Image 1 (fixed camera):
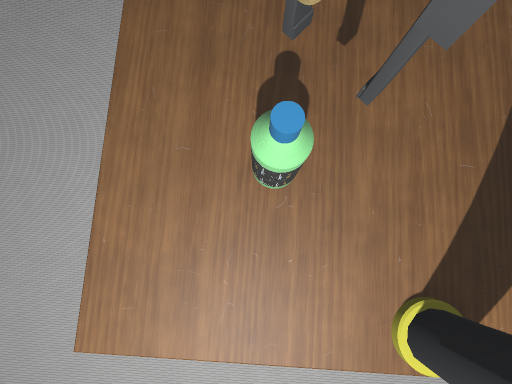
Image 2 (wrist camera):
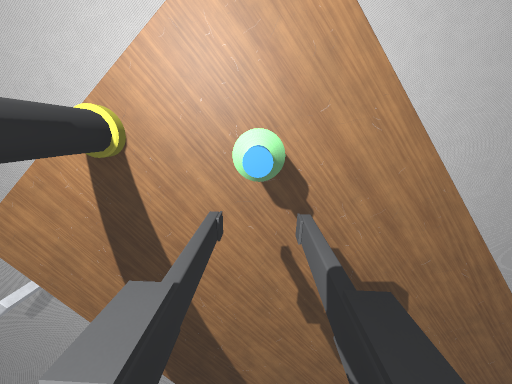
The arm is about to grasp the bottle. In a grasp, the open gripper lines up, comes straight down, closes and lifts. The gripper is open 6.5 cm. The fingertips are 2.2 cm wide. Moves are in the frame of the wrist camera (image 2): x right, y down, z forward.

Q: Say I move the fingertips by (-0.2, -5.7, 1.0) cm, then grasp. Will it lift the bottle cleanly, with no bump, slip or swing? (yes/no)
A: yes
